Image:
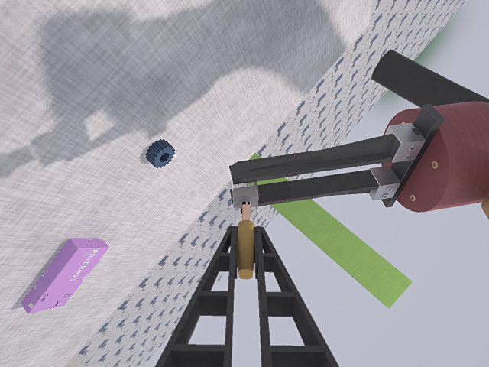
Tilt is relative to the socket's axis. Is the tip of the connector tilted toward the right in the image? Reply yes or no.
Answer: yes
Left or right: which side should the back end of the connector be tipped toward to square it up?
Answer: Right
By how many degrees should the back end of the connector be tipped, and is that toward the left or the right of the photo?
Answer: 4°, toward the right.
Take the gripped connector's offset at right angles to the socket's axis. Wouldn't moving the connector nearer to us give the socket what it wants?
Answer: No
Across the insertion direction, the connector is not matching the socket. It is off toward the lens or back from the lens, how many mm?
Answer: Toward the lens, 2 mm.
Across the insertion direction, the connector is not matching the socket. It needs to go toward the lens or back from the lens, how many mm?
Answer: Back from the lens, 2 mm.
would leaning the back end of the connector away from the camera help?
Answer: no
